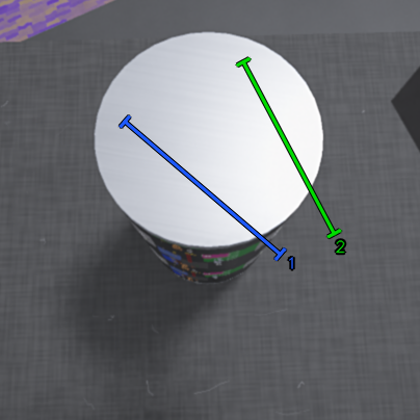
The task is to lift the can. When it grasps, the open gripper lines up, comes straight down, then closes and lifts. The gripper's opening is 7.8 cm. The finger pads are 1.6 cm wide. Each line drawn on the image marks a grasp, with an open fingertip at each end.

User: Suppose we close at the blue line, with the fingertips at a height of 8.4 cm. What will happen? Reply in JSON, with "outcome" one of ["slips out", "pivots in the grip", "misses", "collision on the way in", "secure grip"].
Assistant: {"outcome": "secure grip"}
